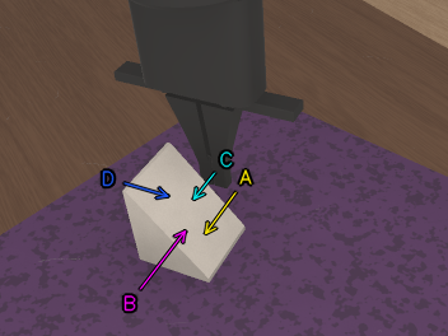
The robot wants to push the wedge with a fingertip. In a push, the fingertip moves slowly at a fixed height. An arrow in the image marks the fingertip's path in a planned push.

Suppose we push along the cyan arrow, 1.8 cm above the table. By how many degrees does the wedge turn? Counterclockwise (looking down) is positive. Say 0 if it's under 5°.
0
